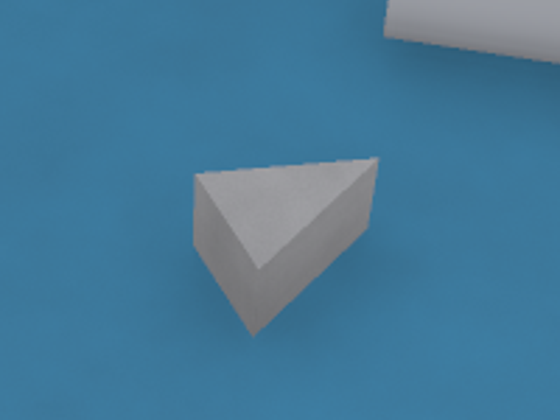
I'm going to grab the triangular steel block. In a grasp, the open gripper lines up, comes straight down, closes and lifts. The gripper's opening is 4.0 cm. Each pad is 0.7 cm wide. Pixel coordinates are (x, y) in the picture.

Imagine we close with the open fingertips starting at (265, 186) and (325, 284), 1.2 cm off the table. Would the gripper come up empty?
No
